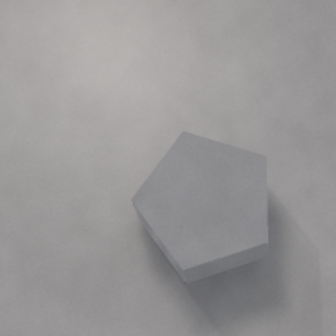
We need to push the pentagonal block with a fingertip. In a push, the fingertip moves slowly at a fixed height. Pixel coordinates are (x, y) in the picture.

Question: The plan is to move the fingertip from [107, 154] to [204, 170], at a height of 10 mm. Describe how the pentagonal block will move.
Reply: It slides, and turns clockwise by about 25° (seen from above).
